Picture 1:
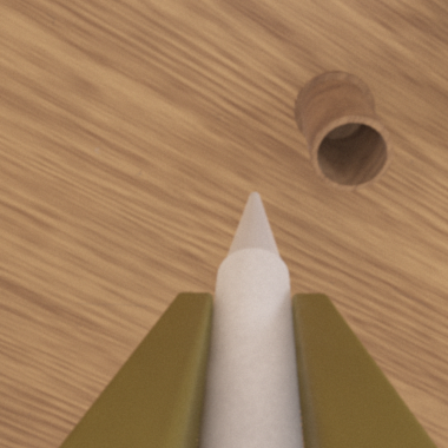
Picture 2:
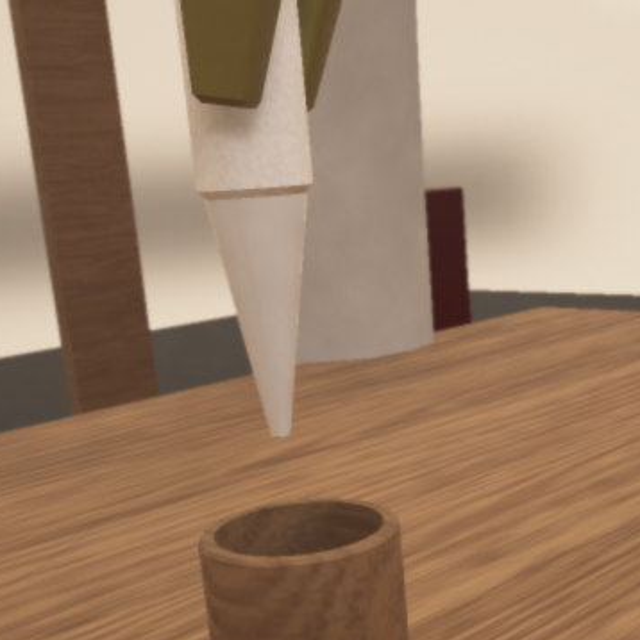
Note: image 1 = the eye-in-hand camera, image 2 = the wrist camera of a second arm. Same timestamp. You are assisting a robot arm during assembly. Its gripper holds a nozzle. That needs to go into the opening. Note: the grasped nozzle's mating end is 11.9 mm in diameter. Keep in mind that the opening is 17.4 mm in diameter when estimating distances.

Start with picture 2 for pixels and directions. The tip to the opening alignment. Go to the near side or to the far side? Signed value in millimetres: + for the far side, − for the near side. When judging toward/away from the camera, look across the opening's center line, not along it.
-25.7
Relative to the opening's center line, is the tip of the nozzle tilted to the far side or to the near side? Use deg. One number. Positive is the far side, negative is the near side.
0
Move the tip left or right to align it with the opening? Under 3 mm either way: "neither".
neither
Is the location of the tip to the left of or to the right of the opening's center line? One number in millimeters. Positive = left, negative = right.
1.0
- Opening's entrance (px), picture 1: (352, 154)
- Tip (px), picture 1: (254, 196)
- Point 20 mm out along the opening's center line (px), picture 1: (369, 197)
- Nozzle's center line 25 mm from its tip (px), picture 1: (253, 261)
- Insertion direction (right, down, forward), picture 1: [0.00, -0.34, 0.94]
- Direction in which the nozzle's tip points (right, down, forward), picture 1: [0.00, -0.34, 0.94]
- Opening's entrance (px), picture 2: (299, 527)
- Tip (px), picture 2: (280, 434)
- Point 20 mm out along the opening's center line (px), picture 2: (279, 333)
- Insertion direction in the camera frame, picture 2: [0.07, 0.97, 0.25]
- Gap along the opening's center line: 3.9 mm
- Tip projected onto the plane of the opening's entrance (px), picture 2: (284, 465)
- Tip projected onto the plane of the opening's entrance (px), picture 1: (254, 188)
